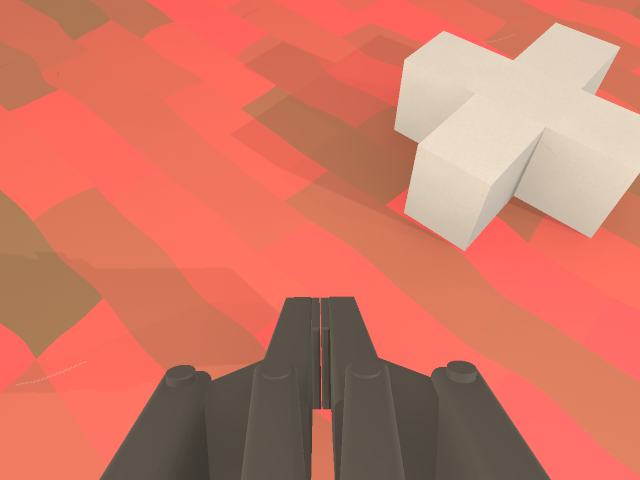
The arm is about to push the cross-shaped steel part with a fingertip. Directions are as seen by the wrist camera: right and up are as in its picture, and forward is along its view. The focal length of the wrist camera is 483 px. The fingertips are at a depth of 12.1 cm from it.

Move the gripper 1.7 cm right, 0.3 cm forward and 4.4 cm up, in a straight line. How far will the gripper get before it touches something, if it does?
All the way
